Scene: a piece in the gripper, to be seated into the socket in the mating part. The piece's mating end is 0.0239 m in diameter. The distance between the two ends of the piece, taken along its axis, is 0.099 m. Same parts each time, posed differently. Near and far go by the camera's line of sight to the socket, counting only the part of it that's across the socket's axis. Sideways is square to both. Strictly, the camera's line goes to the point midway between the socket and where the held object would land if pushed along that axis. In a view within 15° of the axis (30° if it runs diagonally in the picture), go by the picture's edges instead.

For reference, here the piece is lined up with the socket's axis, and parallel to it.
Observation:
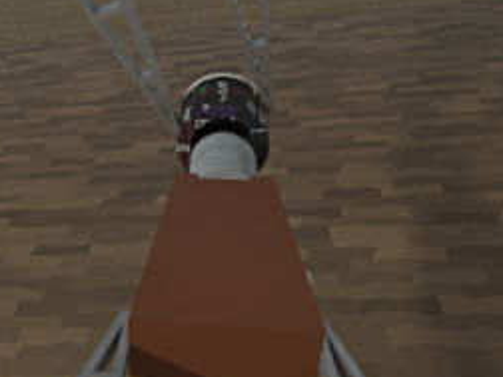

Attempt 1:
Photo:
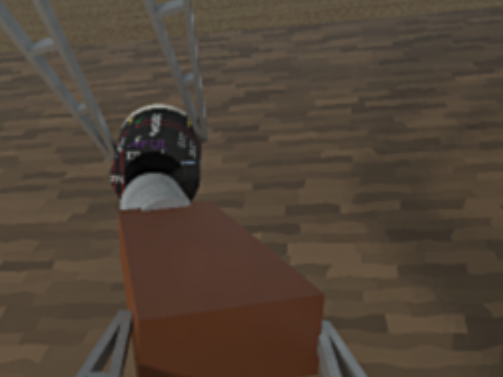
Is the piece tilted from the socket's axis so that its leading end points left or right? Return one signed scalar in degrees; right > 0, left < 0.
-15.4

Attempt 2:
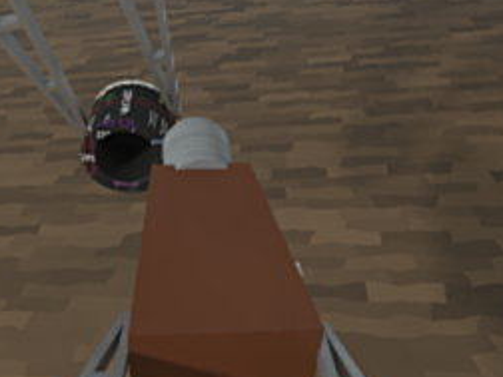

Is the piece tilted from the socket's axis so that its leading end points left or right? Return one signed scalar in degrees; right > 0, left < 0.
-6.4

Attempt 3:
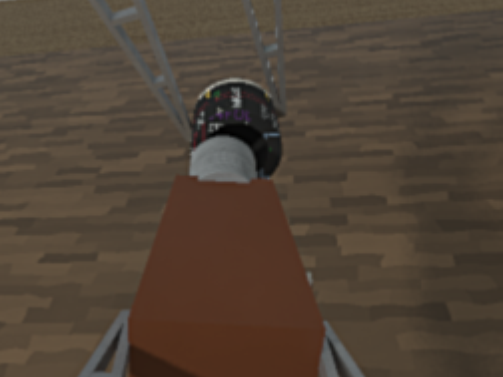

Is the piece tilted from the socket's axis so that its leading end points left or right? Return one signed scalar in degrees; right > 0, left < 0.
0.0

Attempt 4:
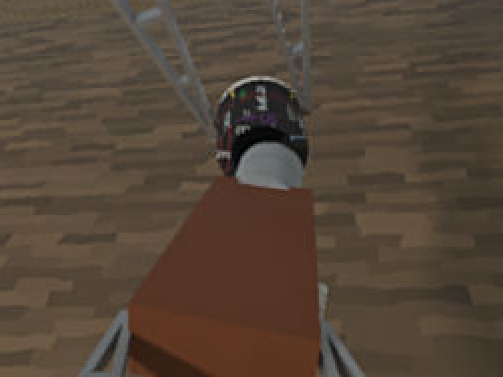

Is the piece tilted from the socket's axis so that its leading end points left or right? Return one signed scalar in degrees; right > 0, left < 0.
10.6

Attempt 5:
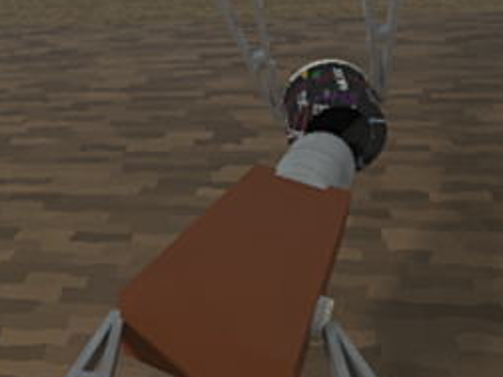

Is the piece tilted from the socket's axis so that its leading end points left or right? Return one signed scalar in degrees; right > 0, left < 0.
24.9

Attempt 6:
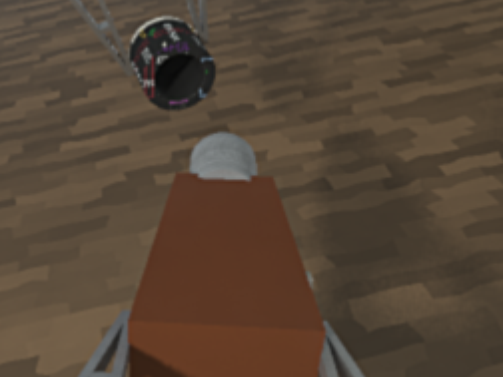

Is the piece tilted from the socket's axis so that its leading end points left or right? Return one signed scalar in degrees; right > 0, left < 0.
14.7

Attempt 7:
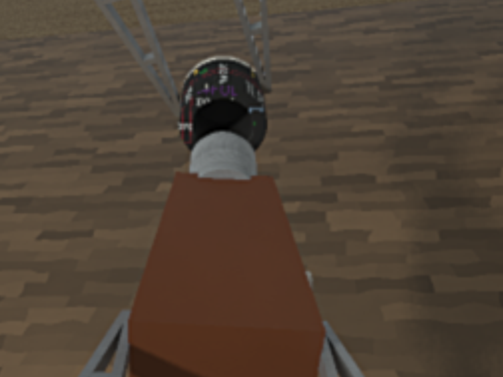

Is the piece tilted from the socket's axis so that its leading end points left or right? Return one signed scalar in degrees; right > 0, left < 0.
0.0
